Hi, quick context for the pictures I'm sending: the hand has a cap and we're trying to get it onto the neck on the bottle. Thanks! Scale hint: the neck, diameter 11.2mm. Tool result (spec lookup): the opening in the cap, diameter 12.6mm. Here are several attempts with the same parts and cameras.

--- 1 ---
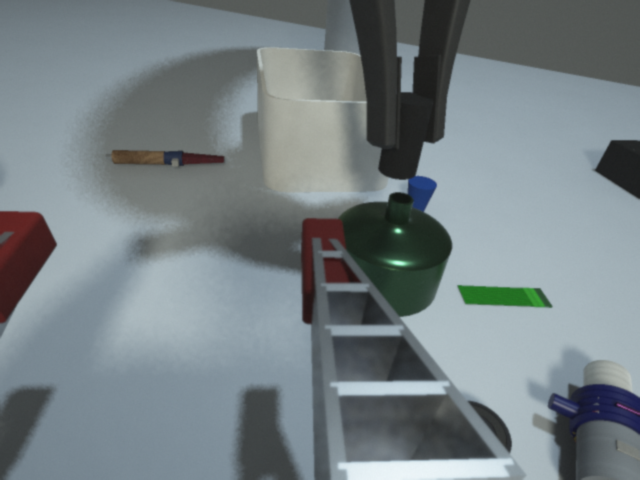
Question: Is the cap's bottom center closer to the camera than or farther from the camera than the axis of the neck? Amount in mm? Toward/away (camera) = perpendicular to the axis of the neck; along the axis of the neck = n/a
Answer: farther, 5.0 mm
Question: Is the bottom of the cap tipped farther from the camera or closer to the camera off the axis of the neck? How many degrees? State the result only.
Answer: farther, 1°
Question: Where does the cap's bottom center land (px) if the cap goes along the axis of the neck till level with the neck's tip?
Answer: [392, 190]

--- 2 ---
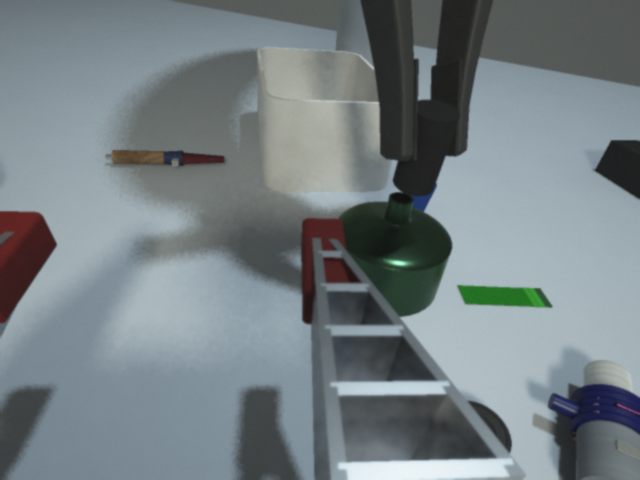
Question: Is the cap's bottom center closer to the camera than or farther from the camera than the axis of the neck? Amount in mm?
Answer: closer, 10.0 mm
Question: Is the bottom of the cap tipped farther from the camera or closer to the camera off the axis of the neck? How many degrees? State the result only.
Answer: farther, 7°
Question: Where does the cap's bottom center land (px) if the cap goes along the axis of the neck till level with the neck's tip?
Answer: [406, 210]

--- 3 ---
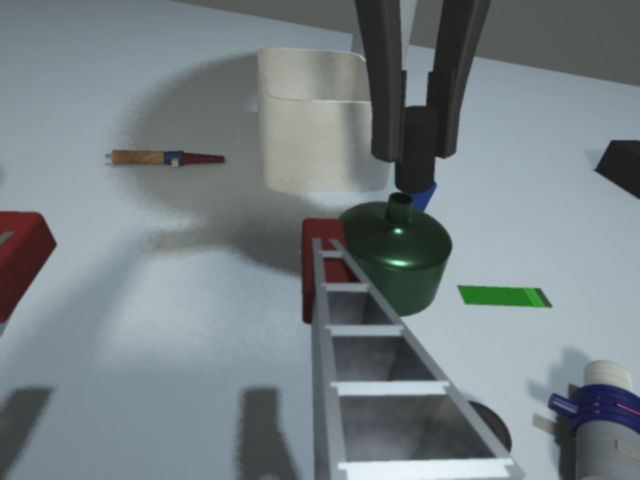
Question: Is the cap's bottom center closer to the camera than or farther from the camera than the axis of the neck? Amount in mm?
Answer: farther, 2.9 mm
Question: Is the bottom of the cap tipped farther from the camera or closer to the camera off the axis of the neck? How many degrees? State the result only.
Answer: farther, 8°
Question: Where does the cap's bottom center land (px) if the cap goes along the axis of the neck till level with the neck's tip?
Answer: [410, 196]

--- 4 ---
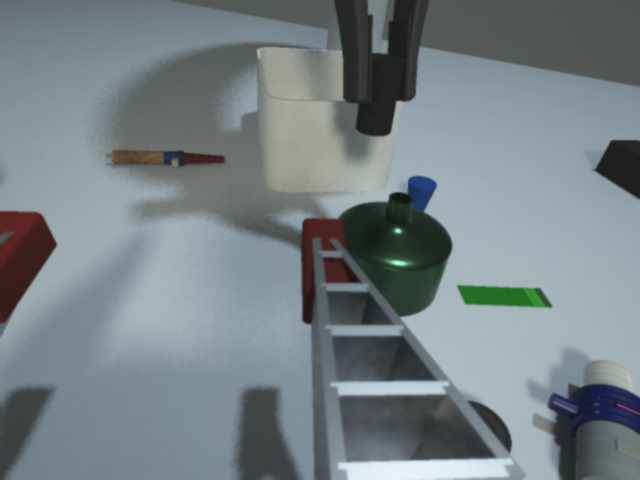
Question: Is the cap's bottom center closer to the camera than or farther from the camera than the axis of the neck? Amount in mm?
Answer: farther, 24.6 mm
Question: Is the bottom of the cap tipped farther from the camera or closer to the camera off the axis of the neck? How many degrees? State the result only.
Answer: 0°
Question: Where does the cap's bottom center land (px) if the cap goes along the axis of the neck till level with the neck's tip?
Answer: [366, 167]

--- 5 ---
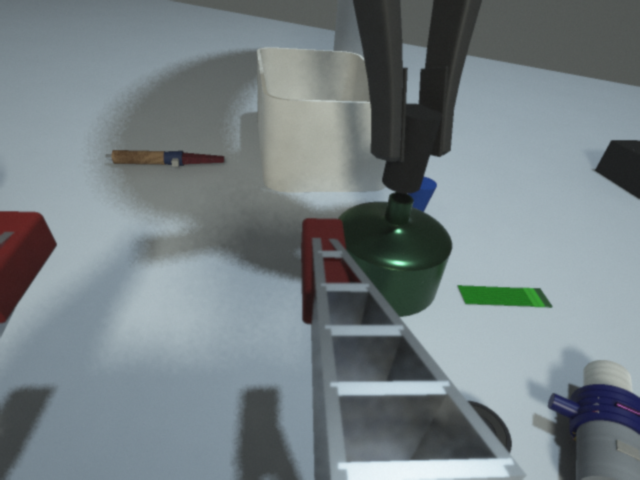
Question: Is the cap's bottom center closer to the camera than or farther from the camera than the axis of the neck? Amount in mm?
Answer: closer, 1.6 mm
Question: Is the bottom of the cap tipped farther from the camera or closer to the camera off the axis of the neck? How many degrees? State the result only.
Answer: farther, 2°
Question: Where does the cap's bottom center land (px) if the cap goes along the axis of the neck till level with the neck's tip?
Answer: [397, 199]

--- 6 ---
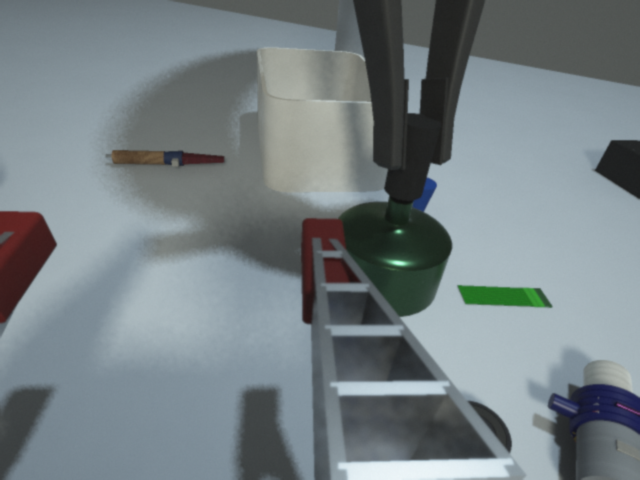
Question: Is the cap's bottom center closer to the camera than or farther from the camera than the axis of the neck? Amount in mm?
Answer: 0.0 mm
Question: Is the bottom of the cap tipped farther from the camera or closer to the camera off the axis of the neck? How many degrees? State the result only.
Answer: 0°
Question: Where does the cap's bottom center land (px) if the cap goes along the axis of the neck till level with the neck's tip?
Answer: [401, 198]

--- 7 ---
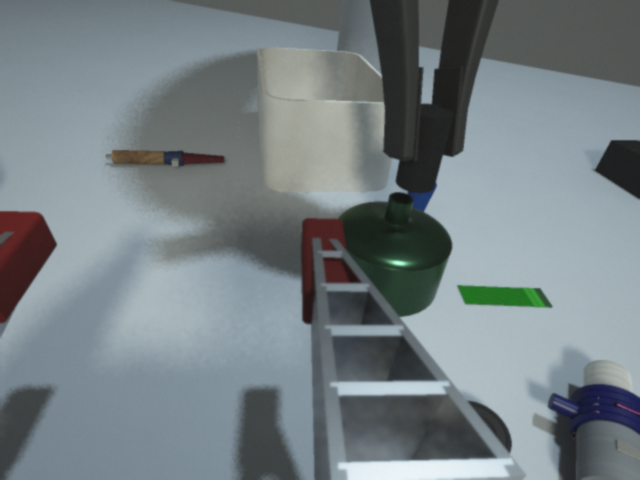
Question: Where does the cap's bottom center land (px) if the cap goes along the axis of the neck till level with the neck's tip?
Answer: [410, 199]

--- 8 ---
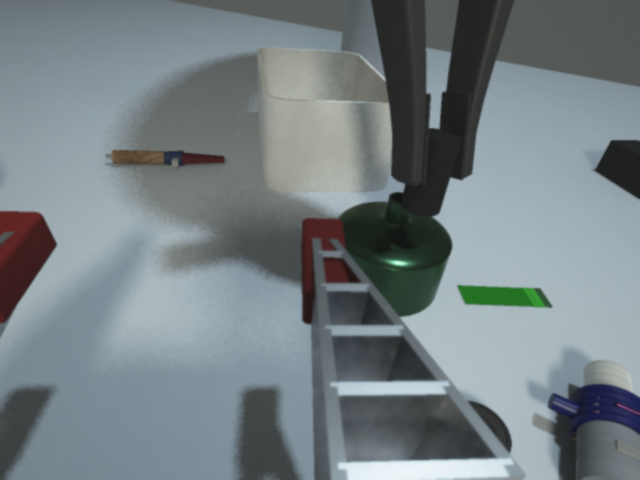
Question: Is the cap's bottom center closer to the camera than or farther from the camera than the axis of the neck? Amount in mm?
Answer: closer, 6.7 mm
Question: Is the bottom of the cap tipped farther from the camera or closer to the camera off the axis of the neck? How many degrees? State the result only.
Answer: closer, 6°
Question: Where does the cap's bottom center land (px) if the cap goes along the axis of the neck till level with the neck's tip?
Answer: [419, 209]
